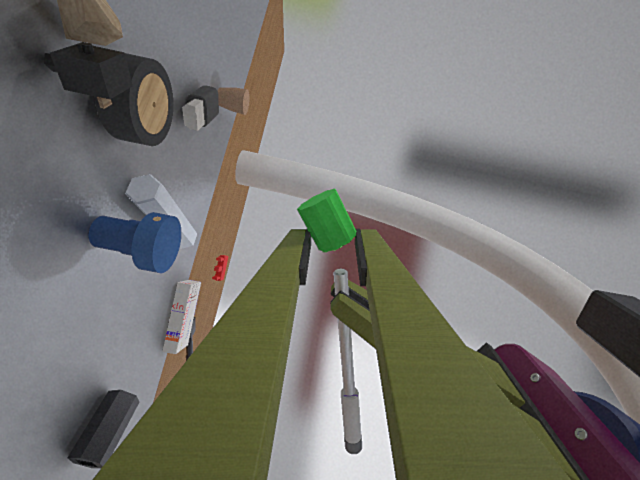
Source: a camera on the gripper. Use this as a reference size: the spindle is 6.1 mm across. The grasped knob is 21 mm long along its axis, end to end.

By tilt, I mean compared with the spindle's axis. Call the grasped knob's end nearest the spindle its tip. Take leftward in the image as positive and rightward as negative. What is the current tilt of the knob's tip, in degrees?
-21°

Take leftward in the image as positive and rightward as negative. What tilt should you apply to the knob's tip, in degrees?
21°

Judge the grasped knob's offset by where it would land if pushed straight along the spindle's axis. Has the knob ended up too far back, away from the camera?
Yes
